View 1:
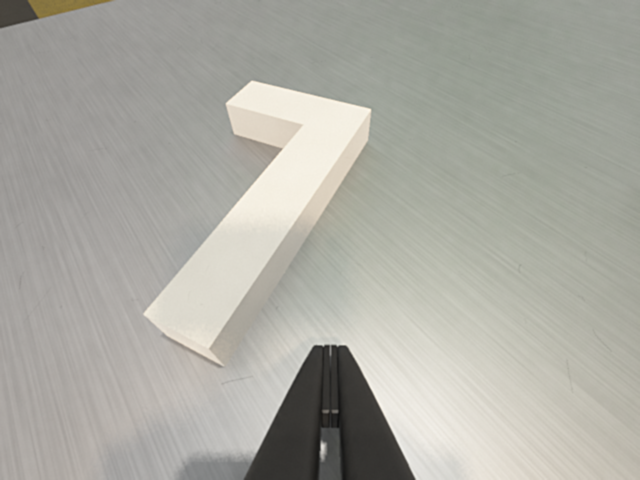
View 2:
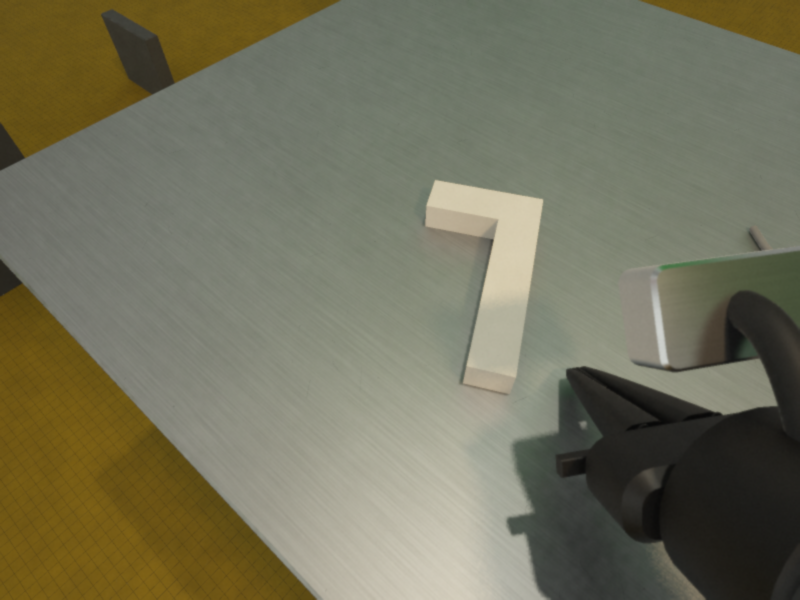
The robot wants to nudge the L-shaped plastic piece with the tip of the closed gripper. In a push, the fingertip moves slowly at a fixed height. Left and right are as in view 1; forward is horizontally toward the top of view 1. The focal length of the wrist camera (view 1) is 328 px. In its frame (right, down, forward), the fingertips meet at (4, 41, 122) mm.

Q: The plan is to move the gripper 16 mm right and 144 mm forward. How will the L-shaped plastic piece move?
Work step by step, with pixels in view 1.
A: The push goes from (330, 350) to (350, 123).
In view 1, it goes mostly up.
The center of mass is at (284, 176).
The push's line passes right of the center of mass.
Pushing up, right of the center of mass, turns it counterclockwise.
Answer: It slides, and turns counterclockwise by about 10° (seen from above).
